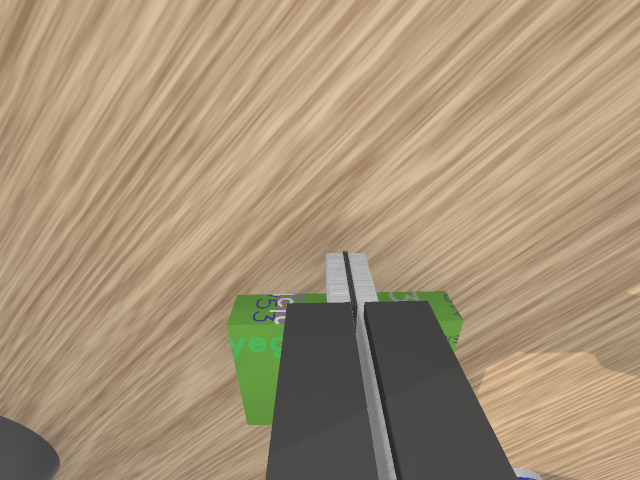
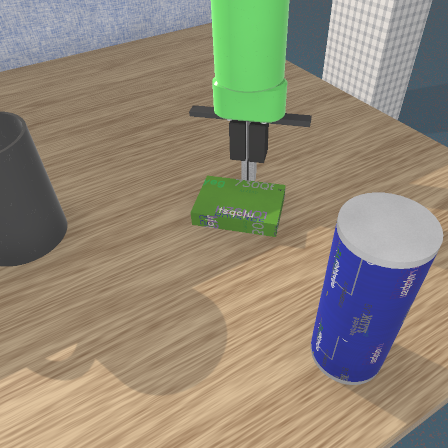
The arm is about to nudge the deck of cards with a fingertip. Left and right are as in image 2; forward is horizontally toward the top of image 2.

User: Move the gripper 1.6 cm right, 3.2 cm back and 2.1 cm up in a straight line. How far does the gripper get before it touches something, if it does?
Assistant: About 1.5 cm
